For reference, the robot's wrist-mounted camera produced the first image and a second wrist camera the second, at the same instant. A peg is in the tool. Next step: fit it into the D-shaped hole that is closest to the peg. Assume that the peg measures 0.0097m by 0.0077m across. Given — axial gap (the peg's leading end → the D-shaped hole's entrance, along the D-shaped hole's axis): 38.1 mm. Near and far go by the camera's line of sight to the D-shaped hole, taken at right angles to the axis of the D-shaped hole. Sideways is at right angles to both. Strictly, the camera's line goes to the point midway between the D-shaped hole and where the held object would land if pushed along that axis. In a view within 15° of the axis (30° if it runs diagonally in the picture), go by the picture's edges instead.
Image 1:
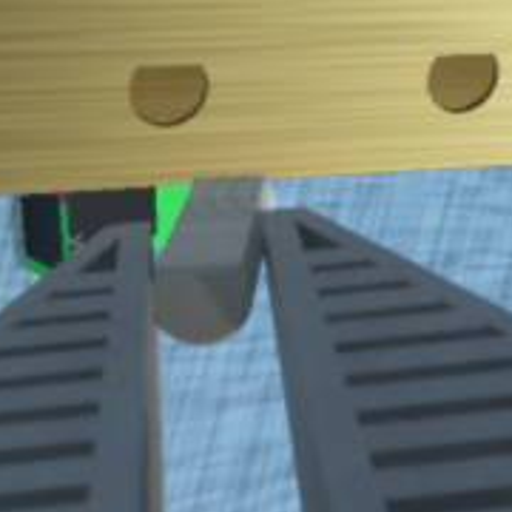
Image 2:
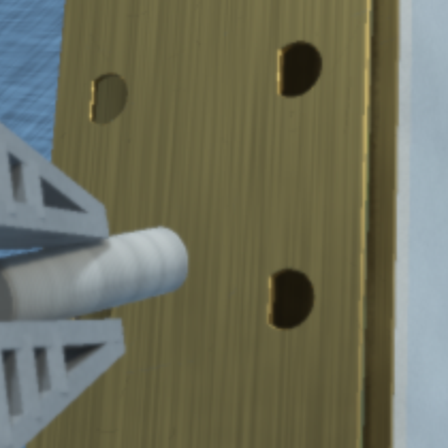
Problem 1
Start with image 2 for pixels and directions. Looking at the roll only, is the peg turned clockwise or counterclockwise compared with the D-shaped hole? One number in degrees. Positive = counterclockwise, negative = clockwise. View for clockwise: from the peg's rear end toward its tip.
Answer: +7

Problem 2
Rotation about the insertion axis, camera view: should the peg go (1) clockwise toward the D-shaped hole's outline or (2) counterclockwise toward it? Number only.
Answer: 1

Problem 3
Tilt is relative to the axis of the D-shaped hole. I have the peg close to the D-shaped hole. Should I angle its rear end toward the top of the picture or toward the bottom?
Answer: Top

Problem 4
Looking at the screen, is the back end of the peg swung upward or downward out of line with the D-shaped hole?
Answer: downward

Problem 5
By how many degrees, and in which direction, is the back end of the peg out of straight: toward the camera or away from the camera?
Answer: 2°, away from the camera

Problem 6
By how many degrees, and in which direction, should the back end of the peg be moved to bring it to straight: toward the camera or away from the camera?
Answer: 2°, toward the camera
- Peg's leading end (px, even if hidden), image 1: (232, 199)
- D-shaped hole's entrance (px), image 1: (168, 89)
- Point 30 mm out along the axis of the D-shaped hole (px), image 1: (219, 177)
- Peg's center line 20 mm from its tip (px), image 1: (214, 252)
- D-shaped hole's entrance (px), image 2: (286, 298)
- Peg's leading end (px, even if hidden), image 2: (164, 259)
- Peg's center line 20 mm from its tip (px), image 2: (67, 281)
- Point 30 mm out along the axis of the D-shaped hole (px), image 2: (198, 266)
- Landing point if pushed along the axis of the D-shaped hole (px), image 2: (281, 301)
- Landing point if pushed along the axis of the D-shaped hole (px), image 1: (165, 82)

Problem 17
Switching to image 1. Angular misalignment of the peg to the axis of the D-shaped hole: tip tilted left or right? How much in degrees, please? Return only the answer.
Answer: Right, 12 deg
